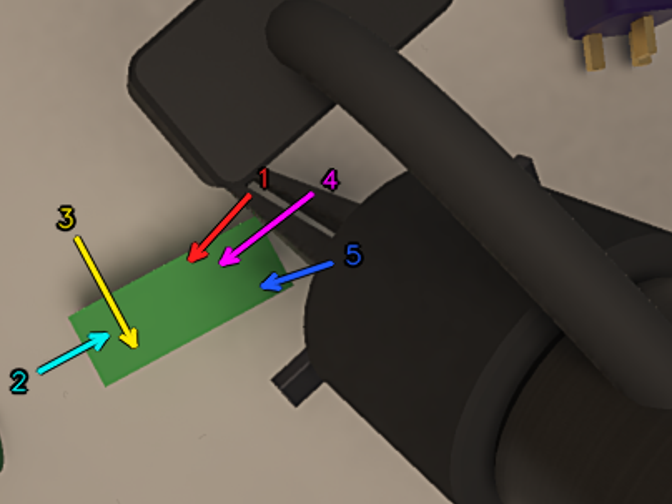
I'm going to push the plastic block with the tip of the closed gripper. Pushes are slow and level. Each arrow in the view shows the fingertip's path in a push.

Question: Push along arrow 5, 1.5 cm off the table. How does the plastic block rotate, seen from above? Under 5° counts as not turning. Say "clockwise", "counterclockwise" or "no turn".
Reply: no turn
